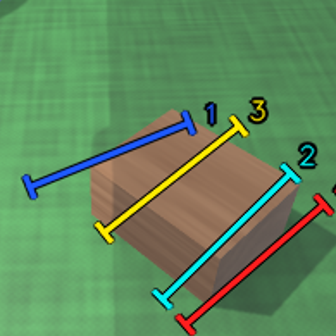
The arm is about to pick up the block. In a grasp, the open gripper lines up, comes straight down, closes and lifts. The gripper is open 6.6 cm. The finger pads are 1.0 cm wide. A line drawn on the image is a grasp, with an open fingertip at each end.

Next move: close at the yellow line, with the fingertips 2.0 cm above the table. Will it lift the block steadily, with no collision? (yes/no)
yes
